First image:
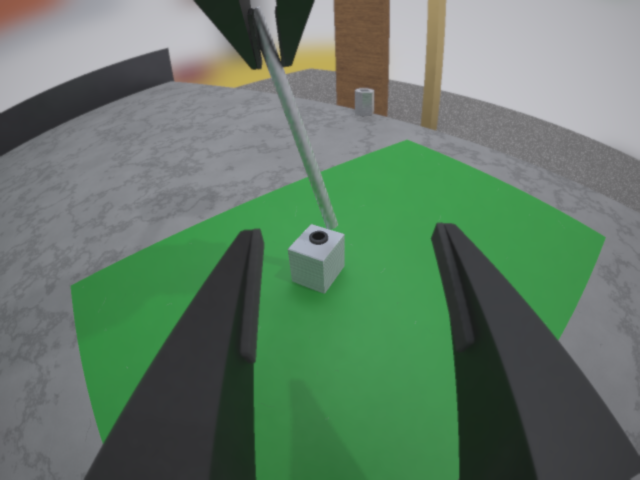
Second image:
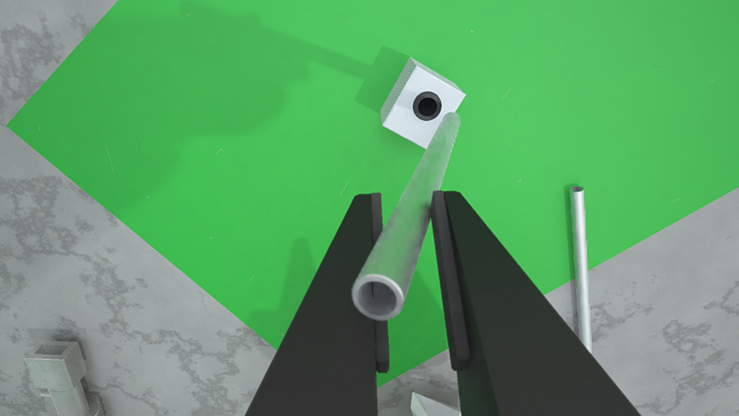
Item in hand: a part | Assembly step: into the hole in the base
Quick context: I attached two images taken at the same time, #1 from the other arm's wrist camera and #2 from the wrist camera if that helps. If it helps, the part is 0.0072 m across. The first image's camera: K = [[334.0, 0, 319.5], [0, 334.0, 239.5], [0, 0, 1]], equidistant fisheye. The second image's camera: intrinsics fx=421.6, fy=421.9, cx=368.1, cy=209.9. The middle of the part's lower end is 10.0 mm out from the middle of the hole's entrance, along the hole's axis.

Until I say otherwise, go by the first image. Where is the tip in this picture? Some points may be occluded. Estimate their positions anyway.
(332,225)
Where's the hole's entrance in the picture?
(318,236)
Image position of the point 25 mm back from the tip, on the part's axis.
(319,189)
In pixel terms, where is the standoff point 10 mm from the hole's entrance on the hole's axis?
(317,222)
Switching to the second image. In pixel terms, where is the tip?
(451,121)
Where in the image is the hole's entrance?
(427,107)
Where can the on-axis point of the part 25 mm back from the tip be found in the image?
(445,134)
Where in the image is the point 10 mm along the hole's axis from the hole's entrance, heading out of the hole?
(430,112)
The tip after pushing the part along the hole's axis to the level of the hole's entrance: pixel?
(447,114)
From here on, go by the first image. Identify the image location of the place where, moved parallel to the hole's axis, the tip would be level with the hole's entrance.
(332,239)
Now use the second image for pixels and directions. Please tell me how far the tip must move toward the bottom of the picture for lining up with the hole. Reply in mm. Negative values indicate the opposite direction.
-3
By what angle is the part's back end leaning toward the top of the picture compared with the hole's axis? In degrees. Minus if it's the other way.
+4
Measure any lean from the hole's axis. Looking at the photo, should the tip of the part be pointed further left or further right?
It should be pointed further left.
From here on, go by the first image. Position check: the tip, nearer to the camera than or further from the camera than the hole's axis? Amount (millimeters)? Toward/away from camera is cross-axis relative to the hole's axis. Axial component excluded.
Nearer, 3 mm
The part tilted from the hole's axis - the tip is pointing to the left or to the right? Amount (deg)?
Right, 15°
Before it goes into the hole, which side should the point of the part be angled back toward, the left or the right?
It should be angled back toward the left.
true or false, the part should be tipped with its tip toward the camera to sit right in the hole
false
